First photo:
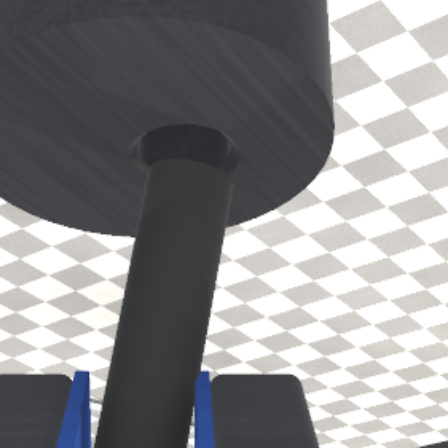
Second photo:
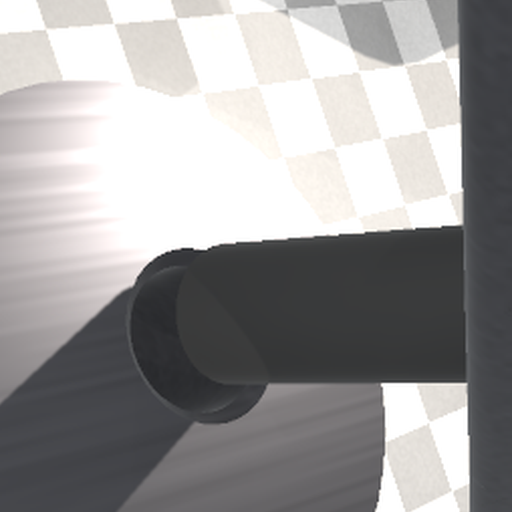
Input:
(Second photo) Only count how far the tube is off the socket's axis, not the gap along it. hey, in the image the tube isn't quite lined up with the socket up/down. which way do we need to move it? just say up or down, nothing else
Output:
down
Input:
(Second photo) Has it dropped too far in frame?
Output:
No
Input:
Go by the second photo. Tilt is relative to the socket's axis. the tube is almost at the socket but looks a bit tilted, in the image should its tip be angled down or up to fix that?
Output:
its tip should be angled down.
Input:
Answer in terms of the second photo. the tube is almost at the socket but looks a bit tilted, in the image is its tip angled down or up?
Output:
its tip is angled up.
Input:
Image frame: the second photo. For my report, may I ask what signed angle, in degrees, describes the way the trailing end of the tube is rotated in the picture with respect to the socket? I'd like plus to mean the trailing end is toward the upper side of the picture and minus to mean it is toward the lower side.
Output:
-12°
